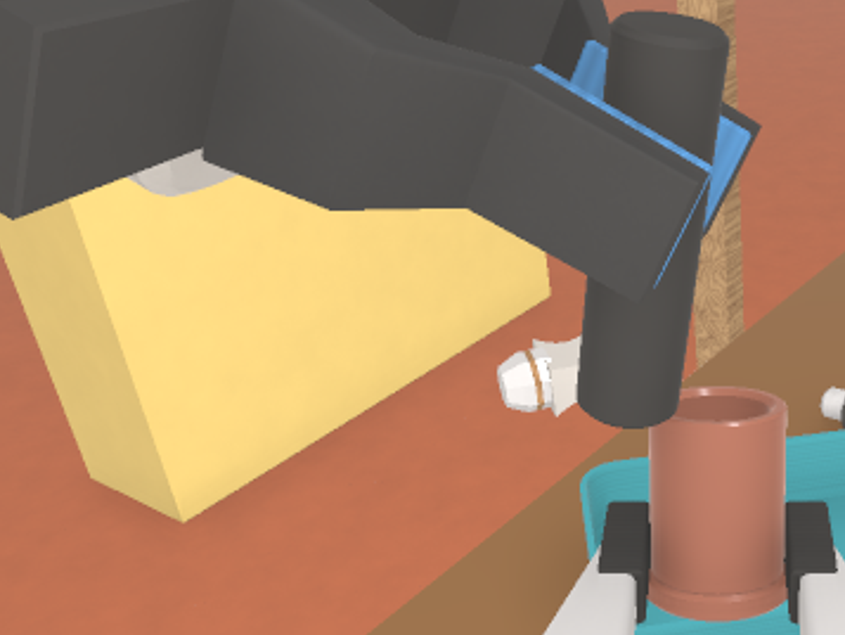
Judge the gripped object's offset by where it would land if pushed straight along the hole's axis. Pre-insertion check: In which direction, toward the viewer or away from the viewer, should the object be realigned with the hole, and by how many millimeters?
Away from the viewer, 7.4 mm
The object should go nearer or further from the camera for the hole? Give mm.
Further, 7.4 mm.
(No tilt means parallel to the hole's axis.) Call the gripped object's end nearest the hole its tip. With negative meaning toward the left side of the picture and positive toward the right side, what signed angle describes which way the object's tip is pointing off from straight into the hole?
-7°
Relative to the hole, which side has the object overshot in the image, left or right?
Left
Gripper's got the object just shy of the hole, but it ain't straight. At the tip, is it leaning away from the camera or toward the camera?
Away
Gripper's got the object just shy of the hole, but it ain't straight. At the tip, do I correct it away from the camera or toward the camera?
Toward
